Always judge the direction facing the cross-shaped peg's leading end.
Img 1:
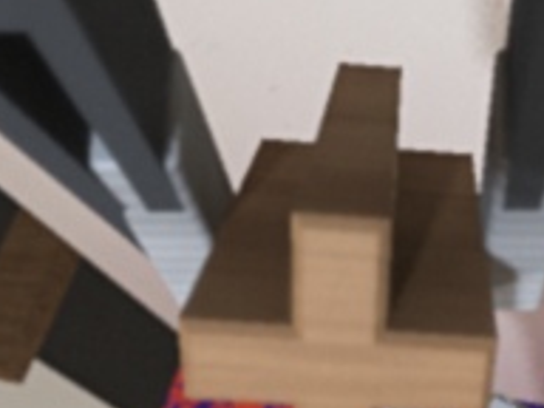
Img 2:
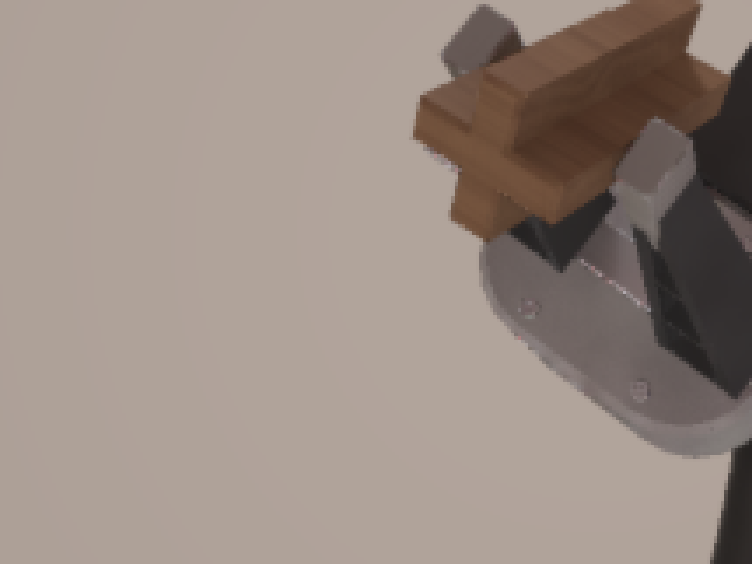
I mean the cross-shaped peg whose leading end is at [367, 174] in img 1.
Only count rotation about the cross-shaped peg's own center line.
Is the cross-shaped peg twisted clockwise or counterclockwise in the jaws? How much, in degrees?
4° counterclockwise
